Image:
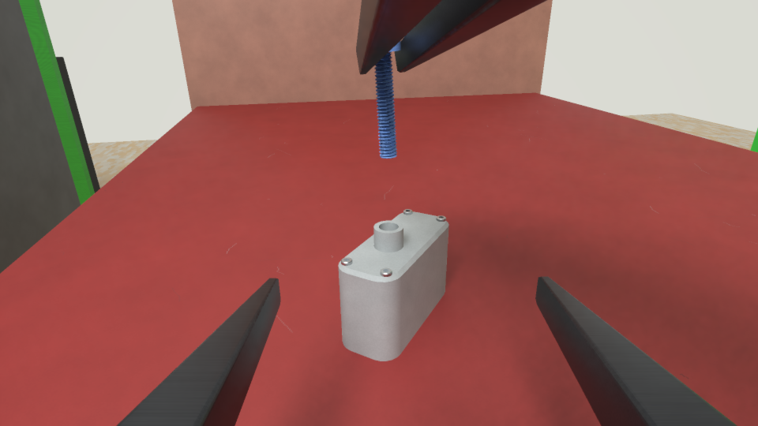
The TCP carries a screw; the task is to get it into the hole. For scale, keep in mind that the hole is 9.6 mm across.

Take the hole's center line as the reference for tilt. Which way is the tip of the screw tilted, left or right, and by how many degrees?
Right, 3 degrees
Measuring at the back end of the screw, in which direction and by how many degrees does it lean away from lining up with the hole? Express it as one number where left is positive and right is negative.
+3°
